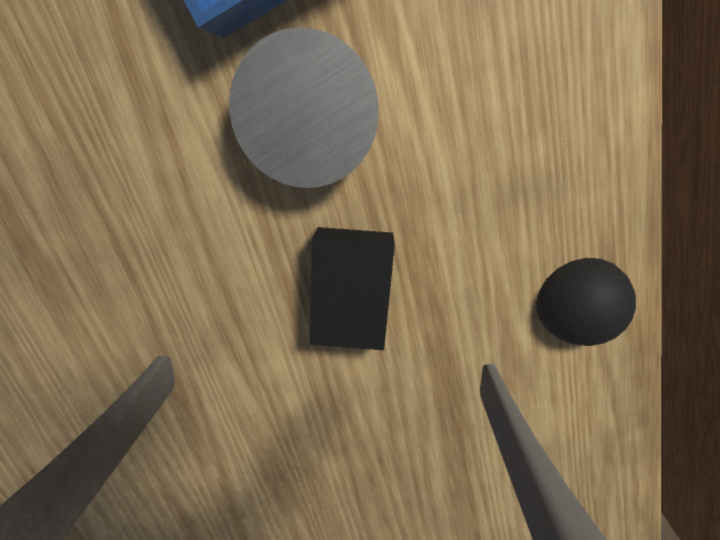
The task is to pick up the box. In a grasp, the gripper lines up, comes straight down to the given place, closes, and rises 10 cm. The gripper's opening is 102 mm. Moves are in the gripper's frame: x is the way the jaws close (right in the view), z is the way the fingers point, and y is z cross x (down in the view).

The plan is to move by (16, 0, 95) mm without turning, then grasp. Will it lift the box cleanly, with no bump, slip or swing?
Yes.

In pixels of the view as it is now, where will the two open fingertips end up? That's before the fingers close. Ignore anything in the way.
(280, 268) and (471, 271)
